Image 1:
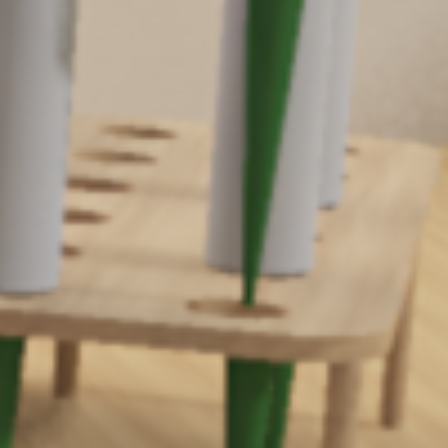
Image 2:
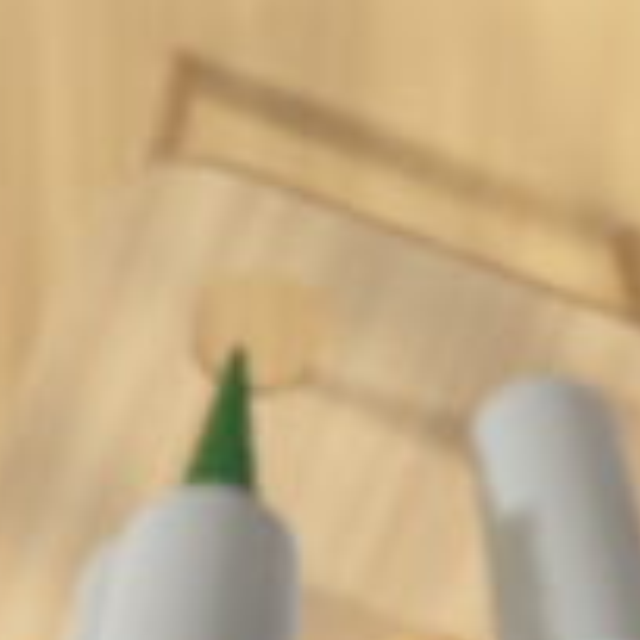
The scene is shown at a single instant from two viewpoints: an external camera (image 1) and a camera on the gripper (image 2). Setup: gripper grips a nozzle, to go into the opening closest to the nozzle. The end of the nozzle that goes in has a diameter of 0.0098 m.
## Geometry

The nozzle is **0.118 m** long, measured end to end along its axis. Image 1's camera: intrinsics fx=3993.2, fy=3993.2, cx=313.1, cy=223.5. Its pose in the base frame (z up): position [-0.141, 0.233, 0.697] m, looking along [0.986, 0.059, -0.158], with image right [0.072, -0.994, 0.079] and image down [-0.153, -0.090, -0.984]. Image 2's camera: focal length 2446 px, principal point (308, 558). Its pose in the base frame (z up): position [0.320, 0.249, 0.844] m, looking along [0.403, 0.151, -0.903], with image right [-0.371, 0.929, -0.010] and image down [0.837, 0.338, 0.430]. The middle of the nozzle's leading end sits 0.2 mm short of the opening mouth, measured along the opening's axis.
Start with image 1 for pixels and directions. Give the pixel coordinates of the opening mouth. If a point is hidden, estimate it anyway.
(236, 308)

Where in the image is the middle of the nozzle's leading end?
(247, 304)

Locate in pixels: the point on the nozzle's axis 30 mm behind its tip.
(266, 94)

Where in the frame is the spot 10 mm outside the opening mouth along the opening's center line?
(242, 238)

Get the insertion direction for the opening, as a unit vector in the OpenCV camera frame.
[-0.08, 0.98, 0.16]

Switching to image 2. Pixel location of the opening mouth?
(258, 334)

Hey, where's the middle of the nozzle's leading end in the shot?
(238, 354)

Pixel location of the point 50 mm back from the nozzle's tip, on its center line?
(211, 548)

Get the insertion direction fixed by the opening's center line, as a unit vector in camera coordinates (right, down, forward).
[0.01, -0.43, 0.90]

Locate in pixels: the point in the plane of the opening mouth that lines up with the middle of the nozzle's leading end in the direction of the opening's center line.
(238, 353)

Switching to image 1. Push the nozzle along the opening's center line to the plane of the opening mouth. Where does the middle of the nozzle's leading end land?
(247, 305)

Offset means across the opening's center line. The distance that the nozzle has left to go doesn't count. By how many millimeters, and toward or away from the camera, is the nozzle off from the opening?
2.8 mm away from the camera.
